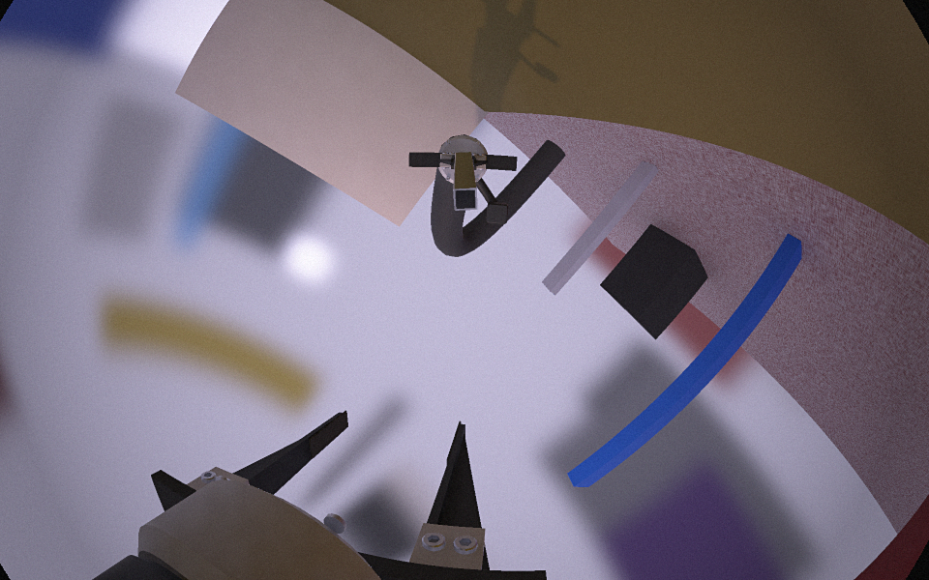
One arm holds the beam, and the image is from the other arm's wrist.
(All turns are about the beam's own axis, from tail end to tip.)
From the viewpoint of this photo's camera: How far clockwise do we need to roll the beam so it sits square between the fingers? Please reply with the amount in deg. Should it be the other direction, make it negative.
5
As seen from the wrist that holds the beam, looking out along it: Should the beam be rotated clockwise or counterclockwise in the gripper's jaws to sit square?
Counterclockwise
